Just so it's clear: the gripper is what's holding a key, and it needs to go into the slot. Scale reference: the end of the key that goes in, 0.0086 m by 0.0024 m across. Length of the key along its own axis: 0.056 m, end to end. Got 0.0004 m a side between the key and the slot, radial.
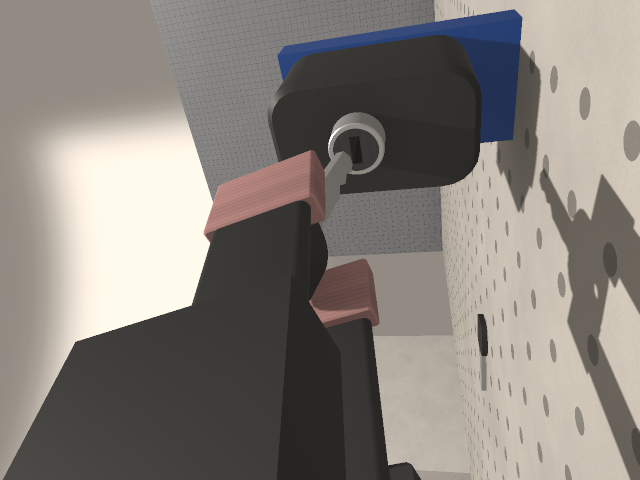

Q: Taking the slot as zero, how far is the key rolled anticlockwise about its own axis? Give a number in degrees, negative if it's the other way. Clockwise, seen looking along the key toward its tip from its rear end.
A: 12
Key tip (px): [347, 160]
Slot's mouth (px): [355, 150]
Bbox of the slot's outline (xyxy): [348, 136, 362, 164]
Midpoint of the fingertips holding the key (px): [301, 233]
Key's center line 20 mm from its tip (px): [326, 192]
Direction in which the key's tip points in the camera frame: [0.33, -0.56, 0.76]
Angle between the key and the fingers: 19°
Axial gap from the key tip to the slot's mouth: 7.9 mm
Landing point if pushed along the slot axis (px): [350, 149]
